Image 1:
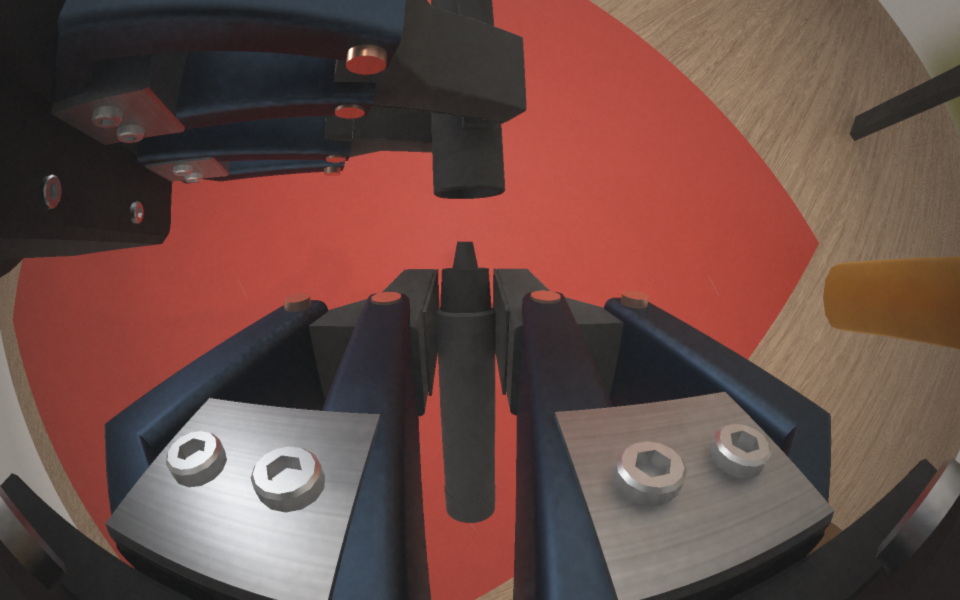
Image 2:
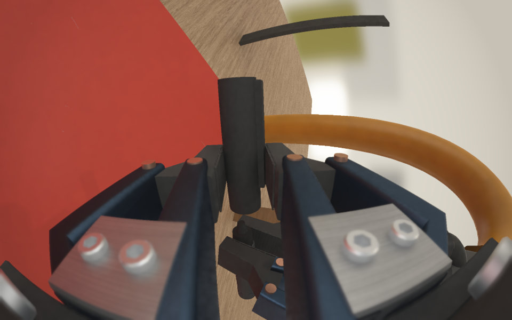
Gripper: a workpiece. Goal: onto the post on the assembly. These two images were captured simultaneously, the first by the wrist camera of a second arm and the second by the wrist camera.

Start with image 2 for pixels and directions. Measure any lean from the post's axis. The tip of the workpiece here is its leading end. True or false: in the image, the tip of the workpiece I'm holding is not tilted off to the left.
True
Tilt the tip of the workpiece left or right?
Left
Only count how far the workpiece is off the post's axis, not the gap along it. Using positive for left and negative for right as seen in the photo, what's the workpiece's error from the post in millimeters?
-2 mm
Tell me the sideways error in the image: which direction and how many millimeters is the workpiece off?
Right, 2 mm
